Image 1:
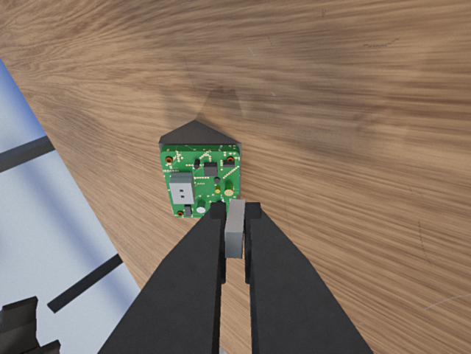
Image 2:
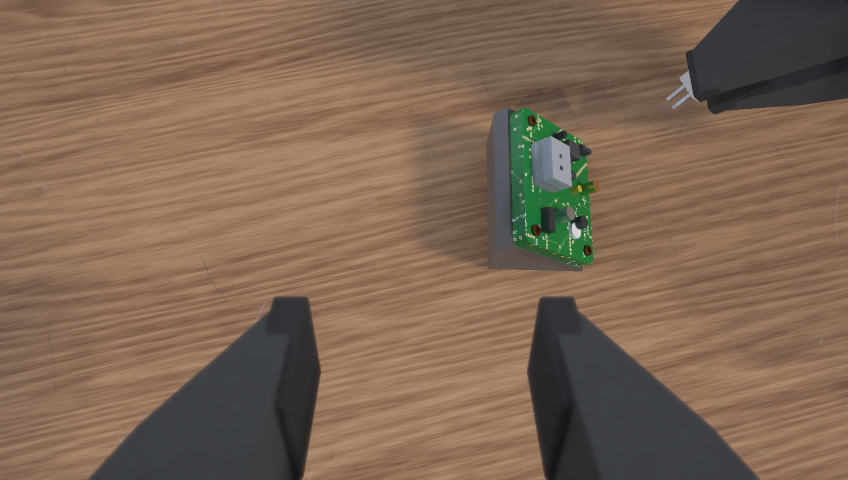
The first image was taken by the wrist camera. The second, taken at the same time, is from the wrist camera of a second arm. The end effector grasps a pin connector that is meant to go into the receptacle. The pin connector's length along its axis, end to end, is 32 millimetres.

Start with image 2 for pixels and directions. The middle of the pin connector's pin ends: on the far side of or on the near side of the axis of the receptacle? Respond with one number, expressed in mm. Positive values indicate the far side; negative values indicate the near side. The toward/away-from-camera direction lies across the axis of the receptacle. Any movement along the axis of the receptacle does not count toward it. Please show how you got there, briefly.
Image 2: tip at (670, 104), receptacle at (561, 161)
Image 1: tip at (238, 201), receptacle at (181, 194)
Let g be the gap along the axis, d the offset away from image 2's camera, and s the offset downward in image 2
s ≈ -6.1 mm
In image 2 it looks 48.3 mm out along the axis: 0.87 g + 0.5 d + 0.01 s = 48.3
In image 1 it looks -1.5 mm out along the axis: 0.72 g - 0.5 d + 0.48 s = -1.5
Solving: g = 31.3 mm, d = 42.2 mm
So: 42.2
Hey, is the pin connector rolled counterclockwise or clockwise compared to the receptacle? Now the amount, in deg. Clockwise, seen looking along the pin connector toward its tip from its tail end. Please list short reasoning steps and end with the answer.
Across its tip, its midline runs from (667, 98) to (674, 110)
Matched to the receptacle, that would run from (667, 98) to (674, 110)
So it's rolled about 0°
So: 0 degrees
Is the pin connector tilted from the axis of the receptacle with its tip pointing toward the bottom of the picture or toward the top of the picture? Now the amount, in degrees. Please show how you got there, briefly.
Tip at (670, 104)
10 mm back along its center line: (691, 87)
If it were straight, that would be at (695, 95)
The difference has a component of 8.0 px toward the top of the picture
At about 2.51 px/mm, that's 8.0 / 2.51 = 3.2 mm
Its tail end leans asin(3.2 / 10) = 19° that way, so its tip points toward the bottom of the picture
So: 19 degrees down
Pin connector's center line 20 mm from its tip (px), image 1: (235, 225)
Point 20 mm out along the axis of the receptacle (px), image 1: (176, 220)
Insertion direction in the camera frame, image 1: [0.00, -0.66, 0.75]
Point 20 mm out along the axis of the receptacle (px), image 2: (606, 145)
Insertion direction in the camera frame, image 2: [-0.68, 0.21, 0.70]
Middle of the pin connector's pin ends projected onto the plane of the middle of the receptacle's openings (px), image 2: (602, 130)
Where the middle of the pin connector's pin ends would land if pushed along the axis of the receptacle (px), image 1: (238, 158)
